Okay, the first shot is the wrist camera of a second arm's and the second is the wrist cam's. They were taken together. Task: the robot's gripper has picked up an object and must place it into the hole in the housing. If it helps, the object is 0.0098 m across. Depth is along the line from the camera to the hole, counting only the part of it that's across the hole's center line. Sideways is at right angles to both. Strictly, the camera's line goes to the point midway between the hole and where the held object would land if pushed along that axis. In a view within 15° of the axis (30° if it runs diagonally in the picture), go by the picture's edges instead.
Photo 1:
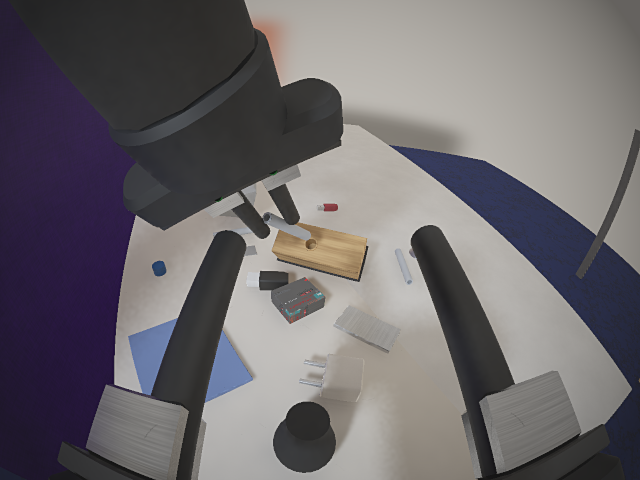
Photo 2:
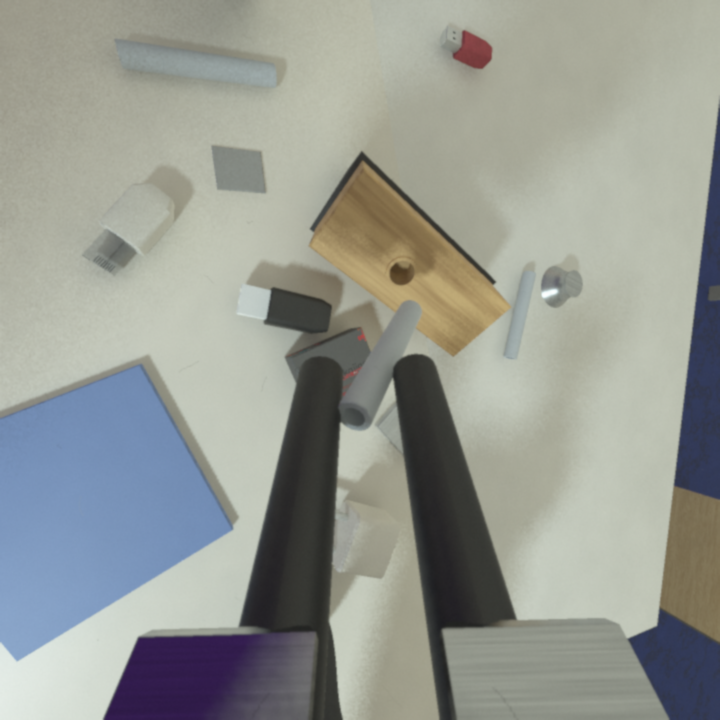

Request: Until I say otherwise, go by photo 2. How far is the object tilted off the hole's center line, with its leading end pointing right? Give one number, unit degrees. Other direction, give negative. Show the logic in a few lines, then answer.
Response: Leading end at (410, 311)
50 mm back along its center line: (374, 378)
If it were straight, that would be at (432, 388)
The difference has a component of 52.6 px left
At about 3.4 px/mm, that's 52.6 / 3.4 = 15.5 mm
Its rear end leans asin(15.5 / 50) = 18° that way, so its leading end points right
Answer: +18
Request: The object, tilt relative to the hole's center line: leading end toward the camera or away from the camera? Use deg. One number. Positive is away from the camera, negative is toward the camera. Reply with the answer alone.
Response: +8
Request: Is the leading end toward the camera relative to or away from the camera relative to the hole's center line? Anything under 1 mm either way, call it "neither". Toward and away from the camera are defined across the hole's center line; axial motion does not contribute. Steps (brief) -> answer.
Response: Photo 2: leading end at (410, 311), hole at (401, 273)
Photo 1: leading end at (306, 235), hole at (310, 244)
Let g be the gap along the axis, d the offset away from photo 2's camera, and s the offset to the right in photo 2
s ≈ -1.3 mm
In photo 2 it looks 15.6 mm out along the axis: 0.36 g + 0.93 d + 0.01 s = 15.6
In photo 1 it looks 9.4 mm out along the axis: 0.35 g - 0.89 d + 0.29 s = 9.4
Solving: g = 35.6 mm, d = 3.0 mm
Answer: away
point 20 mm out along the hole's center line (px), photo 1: (307, 238)
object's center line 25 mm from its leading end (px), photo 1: (293, 229)
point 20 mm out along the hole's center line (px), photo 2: (406, 289)
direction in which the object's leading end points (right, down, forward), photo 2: [0.32, -0.53, 0.78]
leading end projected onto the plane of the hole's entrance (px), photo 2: (401, 279)
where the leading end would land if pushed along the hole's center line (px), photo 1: (311, 246)
